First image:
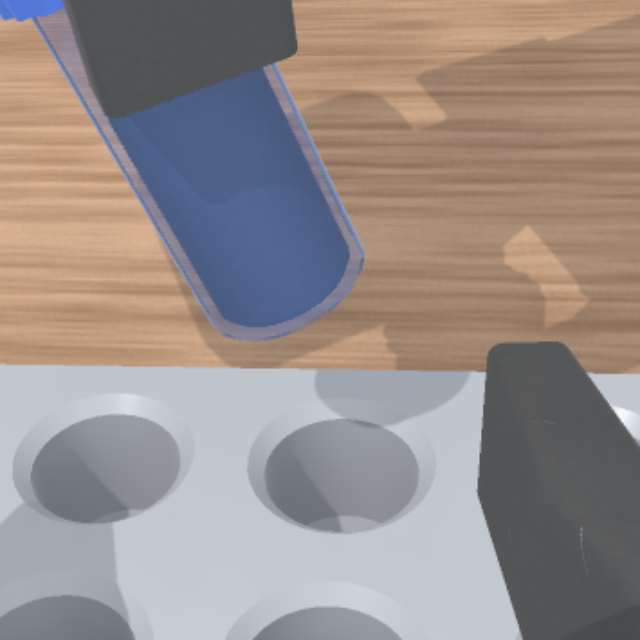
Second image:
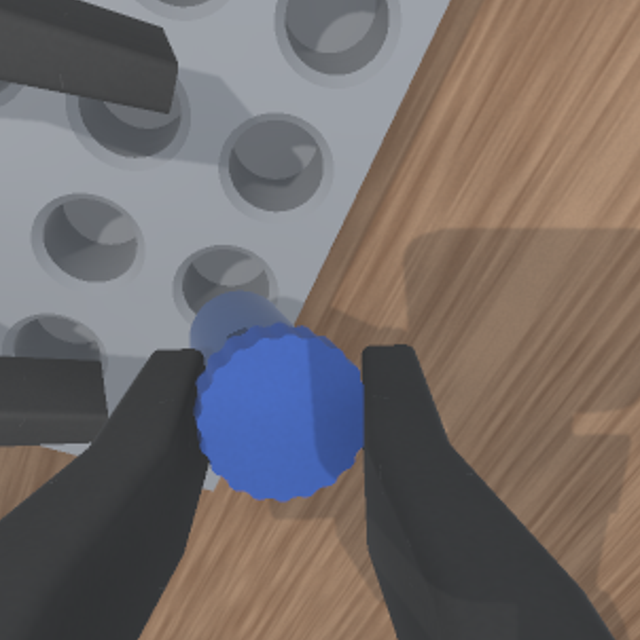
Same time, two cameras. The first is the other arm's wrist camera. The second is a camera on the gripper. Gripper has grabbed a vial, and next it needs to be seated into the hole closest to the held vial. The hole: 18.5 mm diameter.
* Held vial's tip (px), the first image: x=289, y=290
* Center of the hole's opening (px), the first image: x=340, y=461
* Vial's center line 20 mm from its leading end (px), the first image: x=205, y=132
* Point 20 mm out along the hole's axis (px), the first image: x=336, y=332
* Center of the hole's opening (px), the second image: x=225, y=292
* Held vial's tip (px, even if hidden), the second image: x=238, y=338
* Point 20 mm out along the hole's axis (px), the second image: x=221, y=343
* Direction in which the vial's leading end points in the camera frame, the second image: [-0.25, -0.26, 0.93]
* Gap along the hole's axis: 24.4 mm
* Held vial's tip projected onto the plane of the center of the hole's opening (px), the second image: x=241, y=276
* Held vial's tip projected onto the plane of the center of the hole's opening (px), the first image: x=300, y=450
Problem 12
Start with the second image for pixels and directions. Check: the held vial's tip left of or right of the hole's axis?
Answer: Right
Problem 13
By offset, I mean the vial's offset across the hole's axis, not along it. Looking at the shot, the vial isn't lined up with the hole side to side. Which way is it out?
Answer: Right
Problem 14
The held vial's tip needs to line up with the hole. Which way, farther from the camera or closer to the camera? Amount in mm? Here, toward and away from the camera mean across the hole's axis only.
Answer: Farther, 4.3 mm
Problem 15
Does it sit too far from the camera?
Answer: No.
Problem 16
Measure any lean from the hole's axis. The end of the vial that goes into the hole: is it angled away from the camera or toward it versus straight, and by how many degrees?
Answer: Away from the camera, 20°
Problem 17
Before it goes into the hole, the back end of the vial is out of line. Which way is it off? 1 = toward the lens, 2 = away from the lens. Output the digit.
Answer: 1
